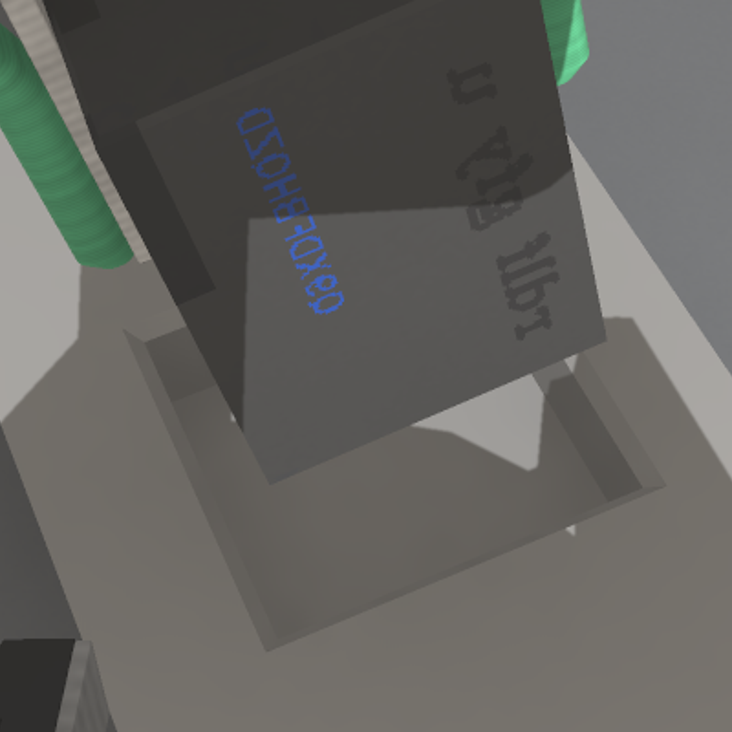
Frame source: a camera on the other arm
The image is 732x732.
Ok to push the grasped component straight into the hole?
No. Swing the grasped component's tail end 9° to the right and 3° toward the viewer, pivoting on its lower end. Twist it 4° anticlockwise, as seen from its tail end. Then slide it straight in.
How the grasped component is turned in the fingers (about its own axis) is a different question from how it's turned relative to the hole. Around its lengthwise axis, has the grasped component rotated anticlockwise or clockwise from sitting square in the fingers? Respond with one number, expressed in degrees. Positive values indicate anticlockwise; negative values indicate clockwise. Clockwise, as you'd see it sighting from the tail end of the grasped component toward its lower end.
1
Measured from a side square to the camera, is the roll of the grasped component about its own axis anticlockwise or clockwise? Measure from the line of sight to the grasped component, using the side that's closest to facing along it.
anticlockwise
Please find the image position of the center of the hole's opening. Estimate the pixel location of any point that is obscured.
(382, 403)
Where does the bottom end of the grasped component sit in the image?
(380, 292)
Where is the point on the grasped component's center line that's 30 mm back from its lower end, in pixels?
(287, 32)
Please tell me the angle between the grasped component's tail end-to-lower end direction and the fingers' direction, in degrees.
0°
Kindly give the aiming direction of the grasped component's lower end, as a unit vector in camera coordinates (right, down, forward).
[0.24, 0.53, 0.81]
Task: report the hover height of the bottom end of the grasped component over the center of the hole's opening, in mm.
20.3 mm
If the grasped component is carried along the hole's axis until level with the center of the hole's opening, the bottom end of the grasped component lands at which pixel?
(394, 421)
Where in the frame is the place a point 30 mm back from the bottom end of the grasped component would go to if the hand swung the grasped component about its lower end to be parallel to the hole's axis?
(353, 35)
